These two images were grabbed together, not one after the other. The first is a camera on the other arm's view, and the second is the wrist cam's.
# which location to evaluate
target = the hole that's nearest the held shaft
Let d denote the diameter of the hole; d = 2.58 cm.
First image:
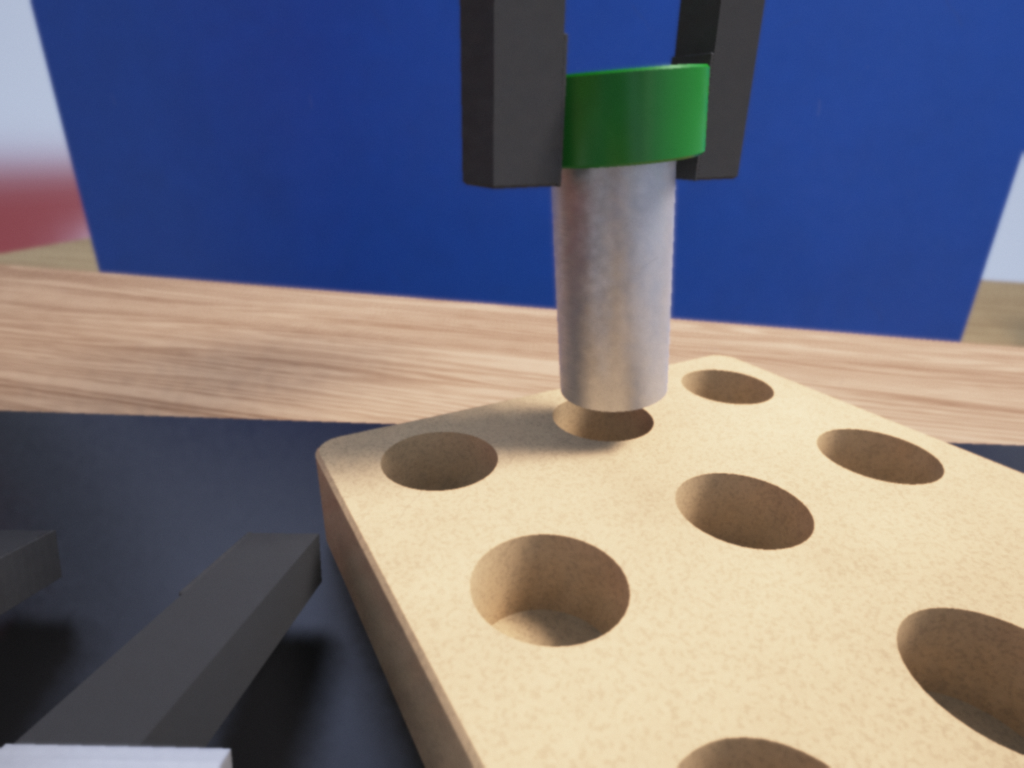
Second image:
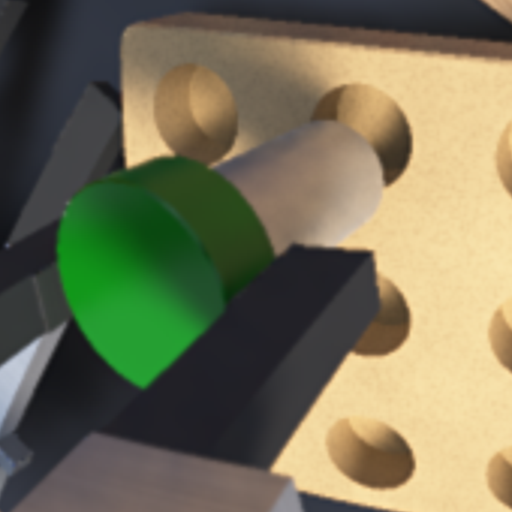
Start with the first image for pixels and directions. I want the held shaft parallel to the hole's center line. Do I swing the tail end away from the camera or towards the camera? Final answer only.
Away
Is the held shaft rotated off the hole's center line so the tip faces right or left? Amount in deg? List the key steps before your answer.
Tip at [613, 386]
50 mm back along its center line: [612, 166]
If it were straight, that would be at [633, 164]
The difference has a component of 20.8 px left
At about 4.93 px/mm, that's 20.8 / 4.93 = 4.2 mm
Its tail end leans asin(4.2 / 50) = 5° that way, so its tip points right
Answer: 5° right
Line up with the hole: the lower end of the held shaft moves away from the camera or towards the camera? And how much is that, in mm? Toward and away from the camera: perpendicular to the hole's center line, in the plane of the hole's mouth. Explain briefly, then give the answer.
The first image: tip at [613, 386], hole at [602, 417]
The second image: tip at [331, 176], hole at [359, 138]
Let g be the gap along the axis, d the offset away from the first image's camera, and s the offset to the right in the first image
s ≈ 1.9 mm
In the first image it looks 7.5 mm out along the axis: 0.9 g + 0.43 d = 7.5
In the second image it looks 10.0 mm out along the axis: 0.44 g - 0.89 d - 0.15 s = 10.0
Solving: g = 11.2 mm, d = -6.0 mm
Answer: 6.0 mm away
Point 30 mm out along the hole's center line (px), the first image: [612, 303]
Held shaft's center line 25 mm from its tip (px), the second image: [273, 211]
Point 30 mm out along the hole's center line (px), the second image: [307, 178]
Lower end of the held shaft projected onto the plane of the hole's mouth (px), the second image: [349, 161]
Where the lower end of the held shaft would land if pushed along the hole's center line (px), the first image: [609, 428]
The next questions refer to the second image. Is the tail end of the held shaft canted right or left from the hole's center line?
Left
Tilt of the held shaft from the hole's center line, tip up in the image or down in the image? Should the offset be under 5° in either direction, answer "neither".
neither
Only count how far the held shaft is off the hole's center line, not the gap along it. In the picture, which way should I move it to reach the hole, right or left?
right
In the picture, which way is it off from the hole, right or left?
left
